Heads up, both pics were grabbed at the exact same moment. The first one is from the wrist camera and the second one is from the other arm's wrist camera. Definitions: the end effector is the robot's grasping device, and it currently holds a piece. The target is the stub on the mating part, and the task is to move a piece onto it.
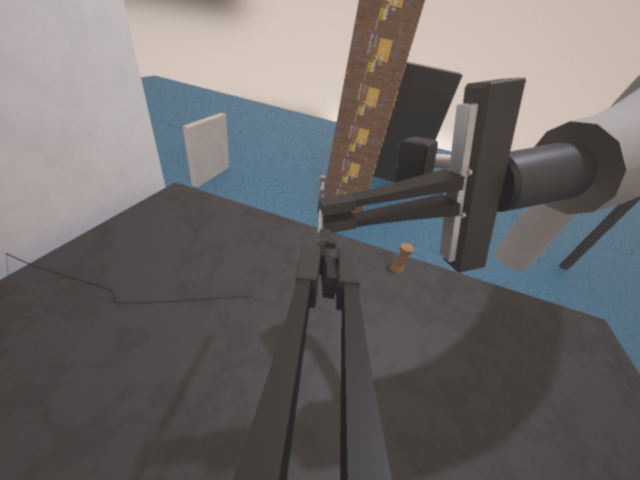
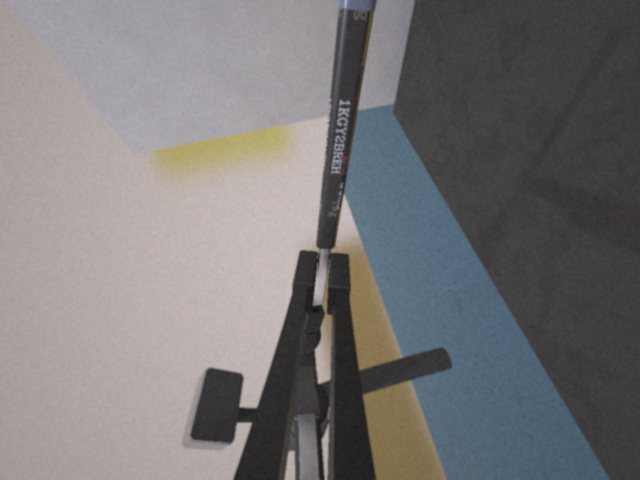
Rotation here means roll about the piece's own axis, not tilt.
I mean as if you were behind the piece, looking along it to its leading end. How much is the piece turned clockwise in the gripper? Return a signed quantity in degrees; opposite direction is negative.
9

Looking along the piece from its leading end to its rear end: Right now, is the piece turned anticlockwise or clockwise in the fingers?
anticlockwise

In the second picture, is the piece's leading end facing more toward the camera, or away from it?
toward

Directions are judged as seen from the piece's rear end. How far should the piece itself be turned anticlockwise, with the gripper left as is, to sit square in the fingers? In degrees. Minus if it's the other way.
9

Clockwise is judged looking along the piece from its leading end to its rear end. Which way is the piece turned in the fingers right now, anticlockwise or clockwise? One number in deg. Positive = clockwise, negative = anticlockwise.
-9
